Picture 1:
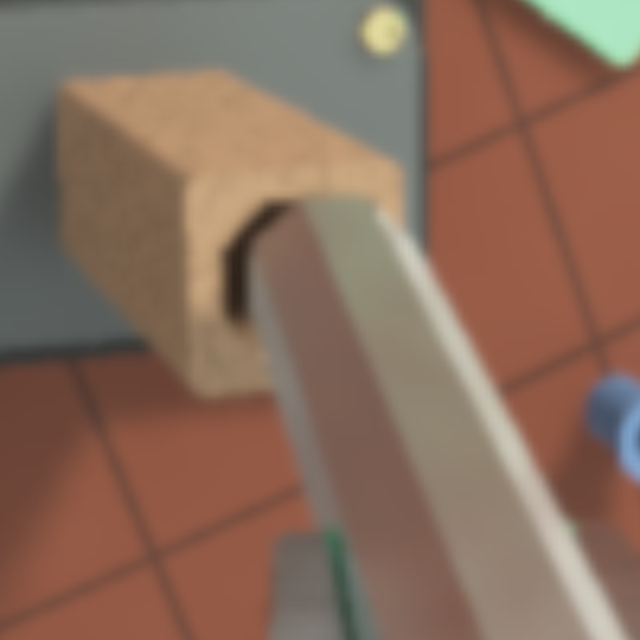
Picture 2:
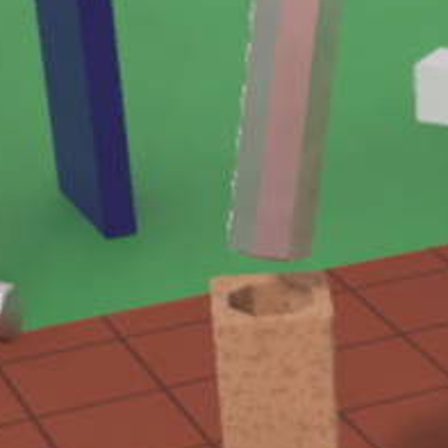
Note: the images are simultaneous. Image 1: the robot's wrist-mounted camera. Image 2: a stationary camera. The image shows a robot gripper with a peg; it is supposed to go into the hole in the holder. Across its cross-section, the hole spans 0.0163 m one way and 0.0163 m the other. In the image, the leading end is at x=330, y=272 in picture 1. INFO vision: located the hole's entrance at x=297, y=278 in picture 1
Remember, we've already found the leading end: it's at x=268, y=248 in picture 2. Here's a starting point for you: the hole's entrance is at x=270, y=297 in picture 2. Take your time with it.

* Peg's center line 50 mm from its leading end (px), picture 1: x=419, y=486
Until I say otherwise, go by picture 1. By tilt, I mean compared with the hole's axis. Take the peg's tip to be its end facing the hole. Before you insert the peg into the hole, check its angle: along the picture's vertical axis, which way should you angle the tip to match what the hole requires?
Down
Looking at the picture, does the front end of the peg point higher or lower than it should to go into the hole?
higher
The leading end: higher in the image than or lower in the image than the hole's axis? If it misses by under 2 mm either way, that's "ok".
Higher
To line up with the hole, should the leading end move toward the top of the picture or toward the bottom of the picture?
Down
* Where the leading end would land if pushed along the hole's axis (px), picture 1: x=295, y=247
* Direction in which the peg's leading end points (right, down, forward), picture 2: [-0.17, 0.91, 0.37]
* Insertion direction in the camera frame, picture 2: [-0.02, 0.87, 0.50]
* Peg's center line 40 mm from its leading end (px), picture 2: x=293, y=40
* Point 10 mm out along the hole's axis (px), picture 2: x=267, y=249
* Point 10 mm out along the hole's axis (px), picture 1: x=328, y=301
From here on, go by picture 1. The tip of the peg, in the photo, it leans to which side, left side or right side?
right
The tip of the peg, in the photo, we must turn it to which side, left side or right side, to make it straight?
left
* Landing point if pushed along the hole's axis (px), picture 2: x=272, y=303
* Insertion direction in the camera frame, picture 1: [-0.18, -0.11, 0.98]
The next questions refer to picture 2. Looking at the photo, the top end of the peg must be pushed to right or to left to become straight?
left
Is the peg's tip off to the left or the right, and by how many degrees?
The left, 10°
